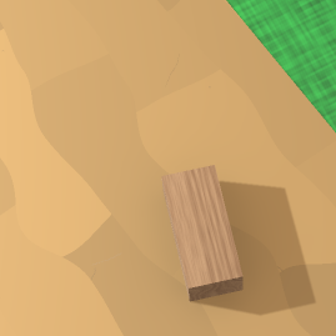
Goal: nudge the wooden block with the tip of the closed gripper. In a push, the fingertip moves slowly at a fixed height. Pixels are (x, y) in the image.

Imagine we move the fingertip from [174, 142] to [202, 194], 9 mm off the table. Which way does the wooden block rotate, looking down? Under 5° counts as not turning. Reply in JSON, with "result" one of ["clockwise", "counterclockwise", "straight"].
{"result": "clockwise"}
